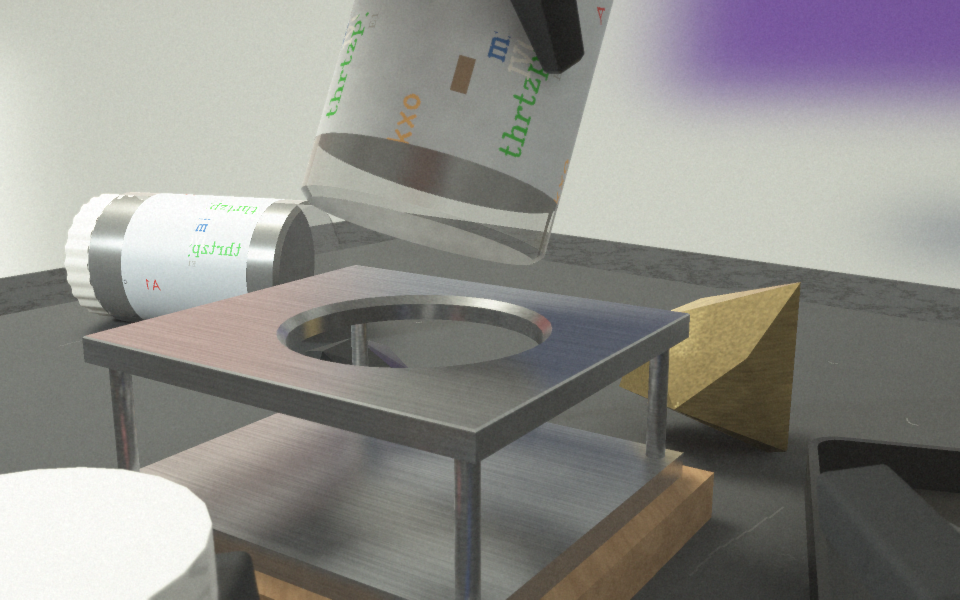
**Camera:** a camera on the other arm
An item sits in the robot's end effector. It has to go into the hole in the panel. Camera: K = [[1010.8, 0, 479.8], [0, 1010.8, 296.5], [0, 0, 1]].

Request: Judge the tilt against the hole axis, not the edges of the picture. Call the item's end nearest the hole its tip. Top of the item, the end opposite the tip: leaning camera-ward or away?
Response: Away
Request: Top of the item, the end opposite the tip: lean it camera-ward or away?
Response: Camera-ward
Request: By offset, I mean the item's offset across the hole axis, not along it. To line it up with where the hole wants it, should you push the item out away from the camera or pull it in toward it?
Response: Pull in
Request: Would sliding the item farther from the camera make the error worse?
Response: Yes
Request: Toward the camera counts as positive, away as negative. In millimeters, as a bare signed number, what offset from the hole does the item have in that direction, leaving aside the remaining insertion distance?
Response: -2
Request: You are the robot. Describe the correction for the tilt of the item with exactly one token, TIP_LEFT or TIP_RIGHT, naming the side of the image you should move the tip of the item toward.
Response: TIP_RIGHT
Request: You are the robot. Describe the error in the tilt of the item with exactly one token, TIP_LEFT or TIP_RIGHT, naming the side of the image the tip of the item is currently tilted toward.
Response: TIP_LEFT
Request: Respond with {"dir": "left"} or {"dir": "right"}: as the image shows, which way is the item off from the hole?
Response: {"dir": "right"}
